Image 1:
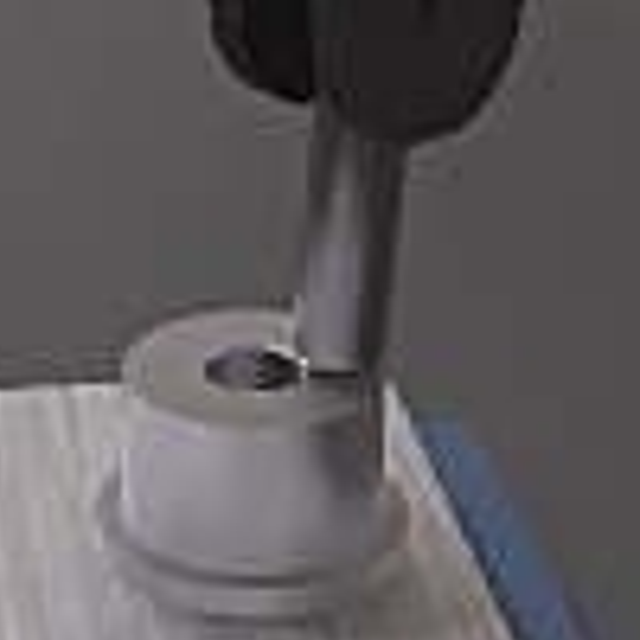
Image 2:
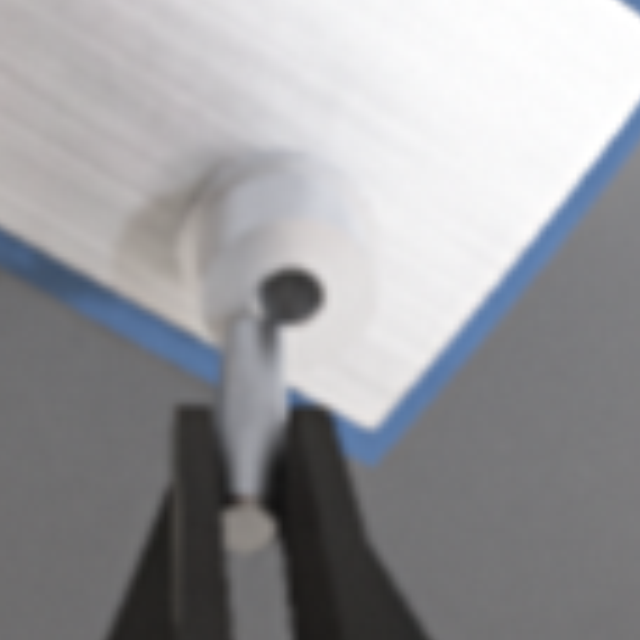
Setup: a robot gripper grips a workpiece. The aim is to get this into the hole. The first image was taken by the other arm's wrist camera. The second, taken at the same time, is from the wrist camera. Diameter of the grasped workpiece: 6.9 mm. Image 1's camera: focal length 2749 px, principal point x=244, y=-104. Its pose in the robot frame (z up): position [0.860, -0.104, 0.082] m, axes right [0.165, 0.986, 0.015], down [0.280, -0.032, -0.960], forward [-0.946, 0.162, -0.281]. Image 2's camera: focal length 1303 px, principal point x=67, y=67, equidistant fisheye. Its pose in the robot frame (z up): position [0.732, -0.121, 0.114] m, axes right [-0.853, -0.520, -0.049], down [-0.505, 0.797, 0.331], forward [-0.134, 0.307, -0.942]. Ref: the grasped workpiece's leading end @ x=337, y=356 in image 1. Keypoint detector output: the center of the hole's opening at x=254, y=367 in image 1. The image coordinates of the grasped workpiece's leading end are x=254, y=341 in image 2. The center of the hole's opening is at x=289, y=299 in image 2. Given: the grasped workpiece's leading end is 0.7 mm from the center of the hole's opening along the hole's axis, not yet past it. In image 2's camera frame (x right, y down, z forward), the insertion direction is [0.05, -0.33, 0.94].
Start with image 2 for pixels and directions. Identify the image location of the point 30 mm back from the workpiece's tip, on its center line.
x=245, y=516
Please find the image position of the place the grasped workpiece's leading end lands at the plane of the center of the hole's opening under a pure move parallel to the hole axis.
x=253, y=337
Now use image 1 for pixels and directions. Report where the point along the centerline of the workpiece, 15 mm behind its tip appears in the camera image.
x=356, y=170
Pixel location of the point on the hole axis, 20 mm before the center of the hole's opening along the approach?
x=259, y=107
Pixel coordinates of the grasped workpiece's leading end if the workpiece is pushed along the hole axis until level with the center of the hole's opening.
x=337, y=365
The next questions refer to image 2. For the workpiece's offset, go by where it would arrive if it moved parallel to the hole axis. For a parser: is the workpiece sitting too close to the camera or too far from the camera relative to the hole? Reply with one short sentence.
It is too far from the camera.
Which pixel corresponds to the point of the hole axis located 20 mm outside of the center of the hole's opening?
x=311, y=404
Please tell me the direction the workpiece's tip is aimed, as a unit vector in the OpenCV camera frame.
[0.15, -0.33, 0.93]
